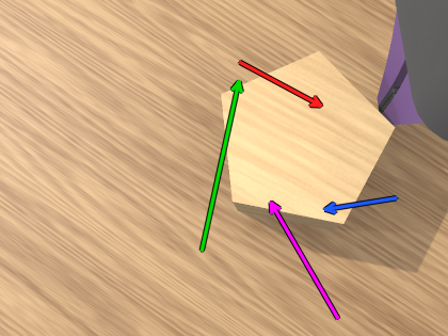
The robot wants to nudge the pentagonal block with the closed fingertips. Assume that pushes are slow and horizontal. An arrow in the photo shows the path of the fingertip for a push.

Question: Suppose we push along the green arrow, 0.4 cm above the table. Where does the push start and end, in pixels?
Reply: From [201, 250] to [238, 82]

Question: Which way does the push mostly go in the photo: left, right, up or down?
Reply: up

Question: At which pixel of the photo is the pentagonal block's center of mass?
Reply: [298, 149]

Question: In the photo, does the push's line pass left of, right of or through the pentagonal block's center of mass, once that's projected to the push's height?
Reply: Left of it

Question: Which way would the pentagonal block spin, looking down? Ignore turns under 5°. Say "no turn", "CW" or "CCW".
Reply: CW
